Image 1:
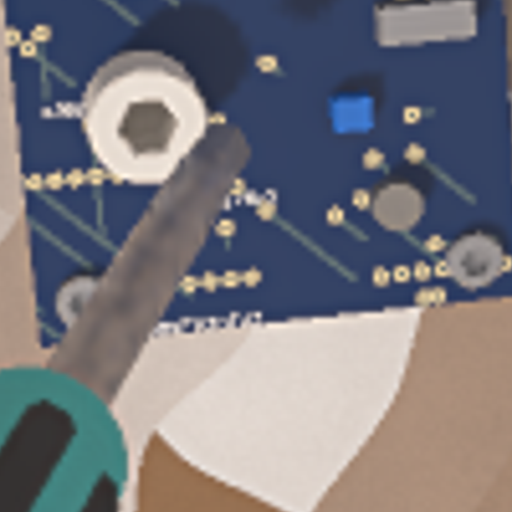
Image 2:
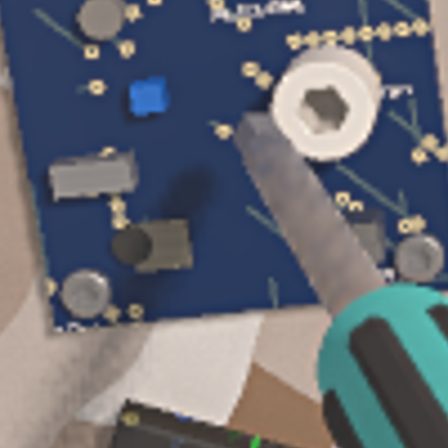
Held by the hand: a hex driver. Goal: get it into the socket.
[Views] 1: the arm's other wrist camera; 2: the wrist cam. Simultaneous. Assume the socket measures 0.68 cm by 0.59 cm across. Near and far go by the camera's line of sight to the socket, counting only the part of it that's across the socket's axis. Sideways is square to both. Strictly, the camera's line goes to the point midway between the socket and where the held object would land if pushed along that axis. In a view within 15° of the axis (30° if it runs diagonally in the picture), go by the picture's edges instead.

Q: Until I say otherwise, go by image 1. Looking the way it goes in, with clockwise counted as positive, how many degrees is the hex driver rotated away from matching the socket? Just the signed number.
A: +9
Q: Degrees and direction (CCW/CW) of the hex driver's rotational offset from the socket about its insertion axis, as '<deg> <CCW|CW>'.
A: 9 CW
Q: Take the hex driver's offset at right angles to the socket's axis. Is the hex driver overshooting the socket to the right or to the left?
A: right
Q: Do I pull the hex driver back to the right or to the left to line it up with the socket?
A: left
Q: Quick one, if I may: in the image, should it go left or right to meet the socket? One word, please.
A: left
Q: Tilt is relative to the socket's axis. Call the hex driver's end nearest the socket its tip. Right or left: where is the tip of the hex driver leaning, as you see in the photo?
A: right
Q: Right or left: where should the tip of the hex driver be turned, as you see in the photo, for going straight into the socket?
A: left
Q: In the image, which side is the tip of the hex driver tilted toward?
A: Right
